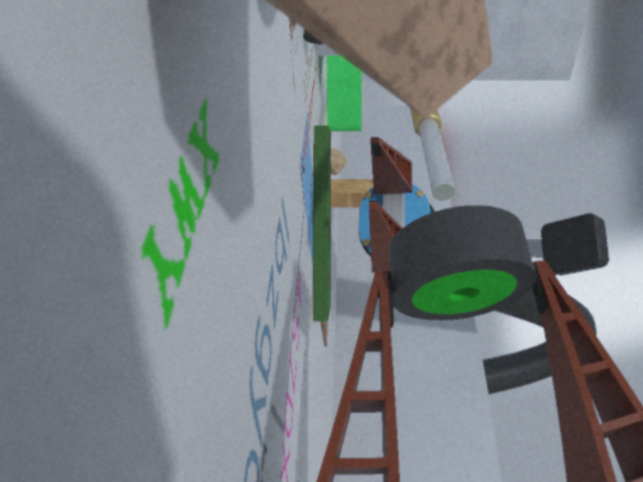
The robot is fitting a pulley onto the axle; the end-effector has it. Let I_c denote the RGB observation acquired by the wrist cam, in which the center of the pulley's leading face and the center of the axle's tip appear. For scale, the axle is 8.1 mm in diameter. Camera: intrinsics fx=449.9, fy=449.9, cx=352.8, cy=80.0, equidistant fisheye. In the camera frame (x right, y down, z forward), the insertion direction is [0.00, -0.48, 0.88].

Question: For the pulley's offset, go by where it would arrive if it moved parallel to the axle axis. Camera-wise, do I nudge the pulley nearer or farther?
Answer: farther

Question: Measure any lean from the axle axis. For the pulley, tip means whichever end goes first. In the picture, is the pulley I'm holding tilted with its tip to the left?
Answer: No

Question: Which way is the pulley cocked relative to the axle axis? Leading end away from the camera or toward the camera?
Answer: Toward

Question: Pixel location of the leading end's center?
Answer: (456, 242)

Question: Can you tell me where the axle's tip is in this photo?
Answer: (443, 192)

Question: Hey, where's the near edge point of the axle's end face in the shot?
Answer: (441, 184)

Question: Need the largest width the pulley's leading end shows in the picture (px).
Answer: 136 px

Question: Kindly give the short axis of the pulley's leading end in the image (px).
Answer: 66 px

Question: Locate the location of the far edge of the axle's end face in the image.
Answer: (445, 200)

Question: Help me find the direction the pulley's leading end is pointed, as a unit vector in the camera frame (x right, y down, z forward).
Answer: [-0.01, -0.62, 0.78]

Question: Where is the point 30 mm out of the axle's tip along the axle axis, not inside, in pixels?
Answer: (458, 260)

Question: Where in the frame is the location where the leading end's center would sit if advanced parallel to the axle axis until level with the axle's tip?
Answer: (443, 184)
